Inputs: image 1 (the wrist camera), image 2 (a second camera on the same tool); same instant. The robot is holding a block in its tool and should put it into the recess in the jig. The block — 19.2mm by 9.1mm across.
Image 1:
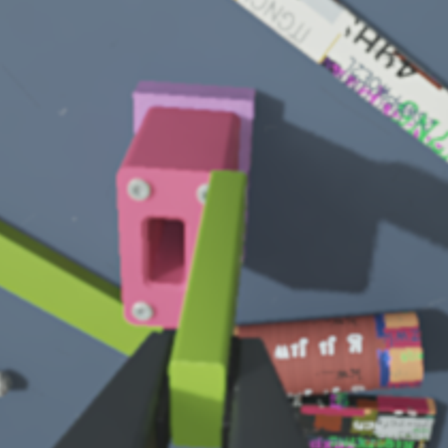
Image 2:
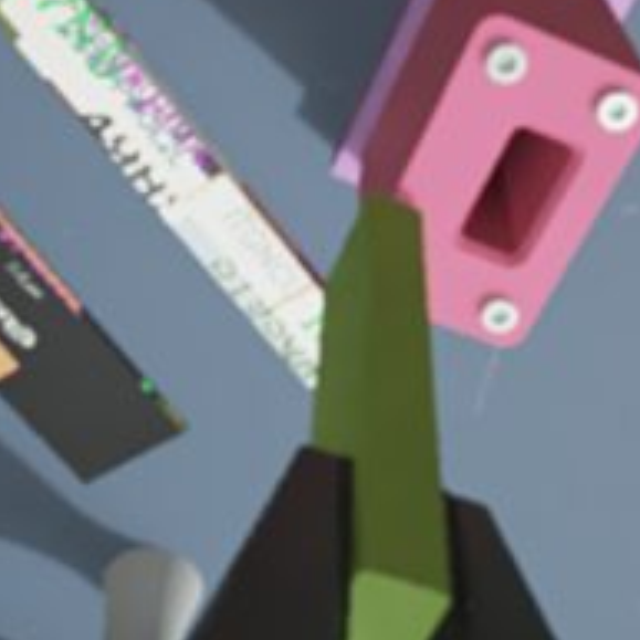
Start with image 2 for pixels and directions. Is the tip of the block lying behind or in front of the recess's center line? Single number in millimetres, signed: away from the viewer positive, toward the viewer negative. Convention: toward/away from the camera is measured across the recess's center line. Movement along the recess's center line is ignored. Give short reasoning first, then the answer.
Image 2: tip at [372, 252], recess at [516, 196]
Image 1: tip at [227, 206], recess at [165, 254]
Let g be the gap along the axis, d the offset away from image 2's camera, and s the offset to the right in image 2
s ≈ -22.0 mm
In image 2 it looks 3.4 mm out along the axis: 0.46 g + 0.88 d + 0.12 s = 3.4
In image 1 it looks -15.7 mm out along the axis: 0.52 g - 0.62 d + 0.59 s = -15.7
Solving: g = 1.8 mm, d = 5.9 mm
Answer: 5.9
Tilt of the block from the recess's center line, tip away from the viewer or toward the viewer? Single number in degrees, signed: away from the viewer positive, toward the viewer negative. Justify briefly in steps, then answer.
Tip at [372, 252]
50 mm back along its center line: [369, 472]
If it were straight, that would be at [369, 472]
The difference has a component of 0.0 px away from the viewer
At about 7.13 px/mm, that's 0.0 / 7.13 = 0.0 mm
Its rear end leans asin(0.0 / 50) = 0° that way
Answer: 0
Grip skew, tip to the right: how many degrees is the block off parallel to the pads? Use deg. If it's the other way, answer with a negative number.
0
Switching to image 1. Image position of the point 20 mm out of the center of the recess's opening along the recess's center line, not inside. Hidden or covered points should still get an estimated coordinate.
[154, 296]
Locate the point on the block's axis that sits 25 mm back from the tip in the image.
[220, 256]
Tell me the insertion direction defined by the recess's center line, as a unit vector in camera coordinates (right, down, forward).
[0.05, -0.57, 0.82]
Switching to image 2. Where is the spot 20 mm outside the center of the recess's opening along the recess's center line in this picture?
[531, 264]
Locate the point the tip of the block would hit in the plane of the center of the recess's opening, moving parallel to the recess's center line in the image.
[372, 246]
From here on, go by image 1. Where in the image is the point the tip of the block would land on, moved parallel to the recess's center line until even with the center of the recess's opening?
[228, 203]
